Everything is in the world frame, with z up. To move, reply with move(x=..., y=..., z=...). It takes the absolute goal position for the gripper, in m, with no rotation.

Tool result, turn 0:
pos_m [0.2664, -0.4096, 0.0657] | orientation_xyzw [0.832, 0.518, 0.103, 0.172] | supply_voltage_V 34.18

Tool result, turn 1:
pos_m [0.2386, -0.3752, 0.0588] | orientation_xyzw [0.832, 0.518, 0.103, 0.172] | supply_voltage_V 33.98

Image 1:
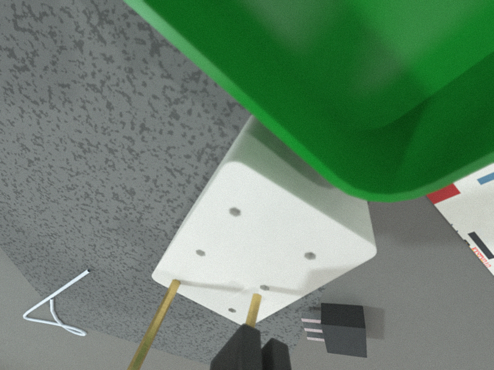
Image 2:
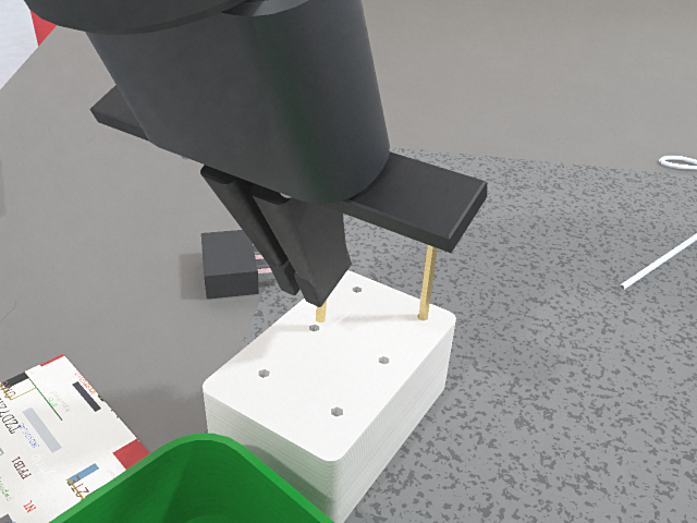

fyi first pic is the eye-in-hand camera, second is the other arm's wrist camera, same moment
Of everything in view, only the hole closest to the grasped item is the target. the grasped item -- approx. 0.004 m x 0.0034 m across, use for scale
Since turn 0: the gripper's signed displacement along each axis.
[-0.0278, 0.0344, -0.0069]
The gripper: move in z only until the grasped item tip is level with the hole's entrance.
move(x=0.2386, y=-0.3752, z=0.0552)
